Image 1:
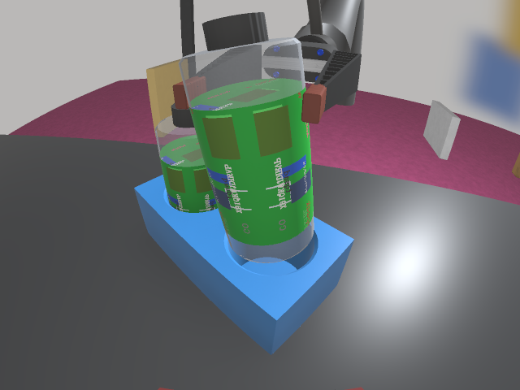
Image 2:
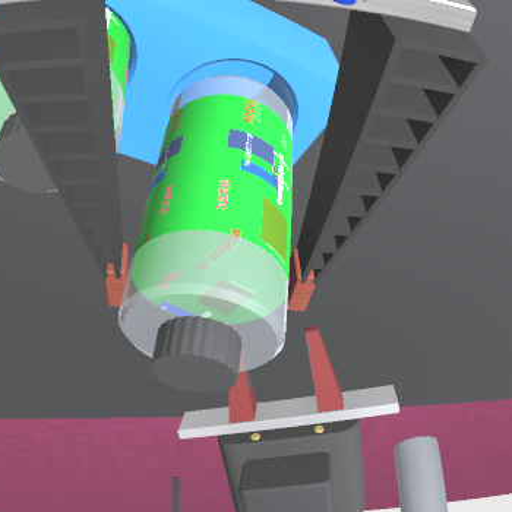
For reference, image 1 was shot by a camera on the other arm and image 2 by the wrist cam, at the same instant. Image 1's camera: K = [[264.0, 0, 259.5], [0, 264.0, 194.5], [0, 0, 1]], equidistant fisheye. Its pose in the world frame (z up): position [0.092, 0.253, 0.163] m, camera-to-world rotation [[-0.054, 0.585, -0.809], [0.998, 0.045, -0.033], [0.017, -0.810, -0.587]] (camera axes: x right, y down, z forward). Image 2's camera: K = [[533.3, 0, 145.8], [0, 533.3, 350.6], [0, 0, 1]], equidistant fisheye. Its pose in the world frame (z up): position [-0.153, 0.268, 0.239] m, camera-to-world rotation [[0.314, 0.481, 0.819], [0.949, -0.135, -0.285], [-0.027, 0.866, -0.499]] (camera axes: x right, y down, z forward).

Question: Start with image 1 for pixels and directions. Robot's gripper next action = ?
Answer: Tilt the held bottle's back end 10 degrees right, pivoting on its leading end. Then slide it straight in.
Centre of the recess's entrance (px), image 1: [271, 238]
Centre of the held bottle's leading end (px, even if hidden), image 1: [270, 232]
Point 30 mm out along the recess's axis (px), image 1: [273, 198]
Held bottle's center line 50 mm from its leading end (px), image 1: [257, 156]
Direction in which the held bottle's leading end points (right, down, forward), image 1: [0.15, 0.81, 0.57]
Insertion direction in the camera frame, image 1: [-0.02, 0.81, 0.59]
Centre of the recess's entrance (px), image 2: [231, 116]
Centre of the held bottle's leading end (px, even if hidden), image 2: [231, 123]
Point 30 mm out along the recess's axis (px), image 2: [238, 160]
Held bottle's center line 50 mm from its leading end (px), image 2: [219, 208]
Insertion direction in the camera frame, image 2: [0.03, -0.87, 0.50]
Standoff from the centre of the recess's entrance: 5 mm
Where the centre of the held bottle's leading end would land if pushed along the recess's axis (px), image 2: [230, 116]
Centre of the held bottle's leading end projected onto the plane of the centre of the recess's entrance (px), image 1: [270, 238]
